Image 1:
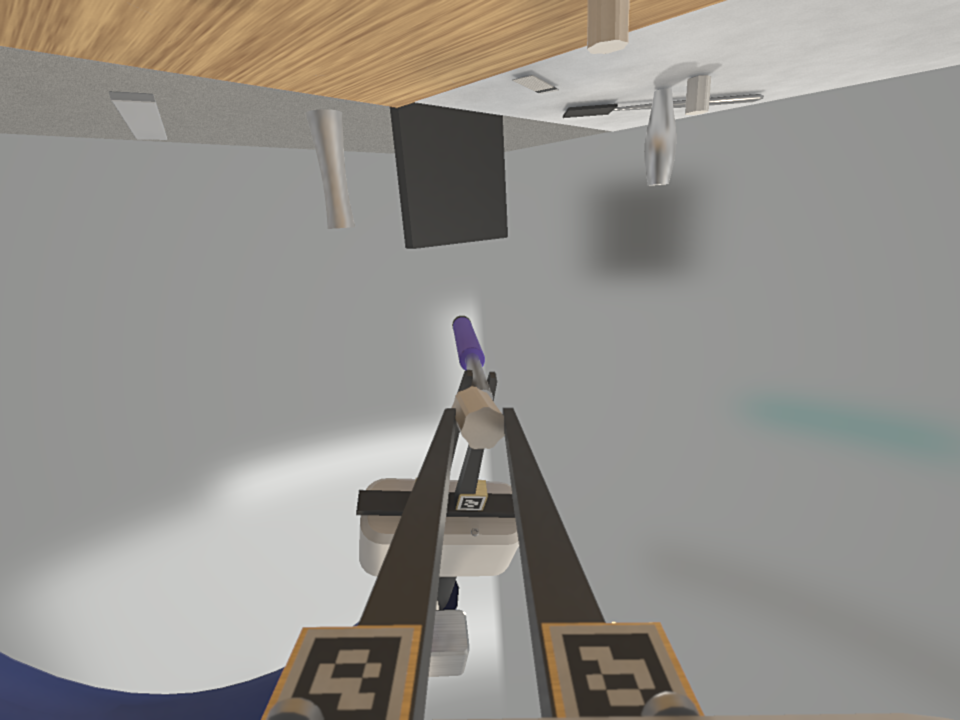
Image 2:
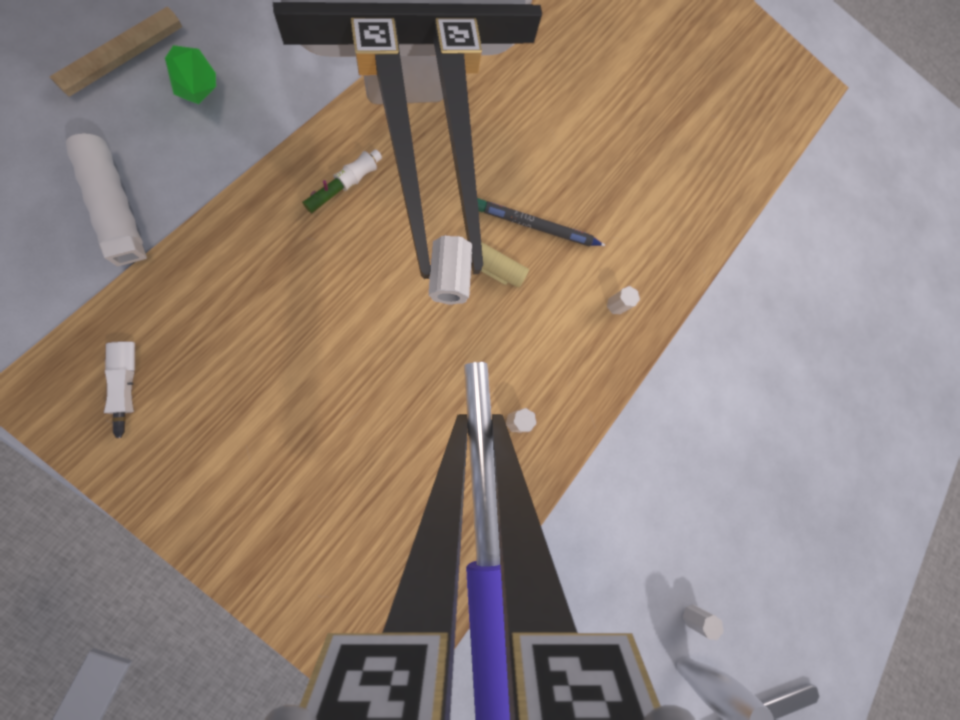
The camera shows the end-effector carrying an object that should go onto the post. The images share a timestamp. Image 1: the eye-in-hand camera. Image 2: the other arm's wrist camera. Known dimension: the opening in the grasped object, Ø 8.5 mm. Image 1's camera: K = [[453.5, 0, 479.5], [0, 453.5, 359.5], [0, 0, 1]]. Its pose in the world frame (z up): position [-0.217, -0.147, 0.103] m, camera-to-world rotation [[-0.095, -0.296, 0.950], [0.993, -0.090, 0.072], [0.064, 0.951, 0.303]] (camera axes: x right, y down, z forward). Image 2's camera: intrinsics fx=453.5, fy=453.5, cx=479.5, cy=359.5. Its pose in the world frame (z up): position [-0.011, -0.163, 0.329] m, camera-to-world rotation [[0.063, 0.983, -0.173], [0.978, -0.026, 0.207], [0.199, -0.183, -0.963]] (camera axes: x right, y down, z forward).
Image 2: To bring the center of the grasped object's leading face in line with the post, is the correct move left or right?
Right

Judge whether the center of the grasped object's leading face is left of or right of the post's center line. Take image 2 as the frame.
Left

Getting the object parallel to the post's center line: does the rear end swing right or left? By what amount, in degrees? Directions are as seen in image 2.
Left, 7°

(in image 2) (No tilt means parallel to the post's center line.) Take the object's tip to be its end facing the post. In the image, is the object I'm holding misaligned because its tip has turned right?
No

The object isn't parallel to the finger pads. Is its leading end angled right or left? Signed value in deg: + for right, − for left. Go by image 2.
-12

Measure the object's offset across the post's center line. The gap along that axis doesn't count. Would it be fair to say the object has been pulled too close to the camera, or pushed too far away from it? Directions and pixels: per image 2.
pushed

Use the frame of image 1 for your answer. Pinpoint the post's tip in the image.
(483, 398)

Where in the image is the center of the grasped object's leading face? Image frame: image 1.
(471, 405)

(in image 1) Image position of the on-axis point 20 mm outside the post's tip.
(488, 416)

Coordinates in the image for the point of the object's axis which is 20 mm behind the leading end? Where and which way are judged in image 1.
(483, 427)

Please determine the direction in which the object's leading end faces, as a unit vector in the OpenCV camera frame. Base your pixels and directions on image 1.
[-0.22, -0.25, 0.94]

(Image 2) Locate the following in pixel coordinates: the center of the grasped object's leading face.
(448, 297)

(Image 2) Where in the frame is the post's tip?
(475, 364)

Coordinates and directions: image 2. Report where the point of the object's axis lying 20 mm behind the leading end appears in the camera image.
(452, 247)

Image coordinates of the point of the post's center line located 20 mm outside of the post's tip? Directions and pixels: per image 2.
(471, 309)

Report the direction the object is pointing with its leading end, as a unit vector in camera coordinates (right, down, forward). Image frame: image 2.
[-0.05, 0.97, -0.23]

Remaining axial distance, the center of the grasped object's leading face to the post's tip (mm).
27.3 mm

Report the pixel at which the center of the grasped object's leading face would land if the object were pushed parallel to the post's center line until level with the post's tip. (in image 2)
(453, 370)

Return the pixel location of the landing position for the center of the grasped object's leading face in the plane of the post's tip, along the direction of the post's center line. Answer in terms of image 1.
(466, 383)

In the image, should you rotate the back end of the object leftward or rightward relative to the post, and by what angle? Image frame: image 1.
Leftward, 7°

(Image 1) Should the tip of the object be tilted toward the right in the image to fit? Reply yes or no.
yes
